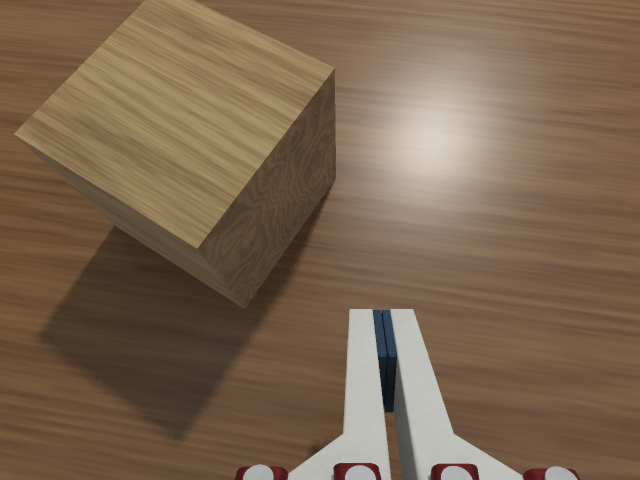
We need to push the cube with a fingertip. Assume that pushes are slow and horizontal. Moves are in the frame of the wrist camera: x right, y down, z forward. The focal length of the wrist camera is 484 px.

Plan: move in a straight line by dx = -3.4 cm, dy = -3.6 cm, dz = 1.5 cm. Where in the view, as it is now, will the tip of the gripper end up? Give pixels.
[246, 193]

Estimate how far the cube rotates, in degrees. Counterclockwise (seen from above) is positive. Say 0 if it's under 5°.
0

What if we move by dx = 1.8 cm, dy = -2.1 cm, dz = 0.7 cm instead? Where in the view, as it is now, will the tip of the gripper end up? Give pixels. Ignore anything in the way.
[448, 248]

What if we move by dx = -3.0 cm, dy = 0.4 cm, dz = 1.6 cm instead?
[262, 339]

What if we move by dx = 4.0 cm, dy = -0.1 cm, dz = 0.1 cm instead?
[545, 330]

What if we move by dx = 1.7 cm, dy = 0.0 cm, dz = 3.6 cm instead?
[421, 314]
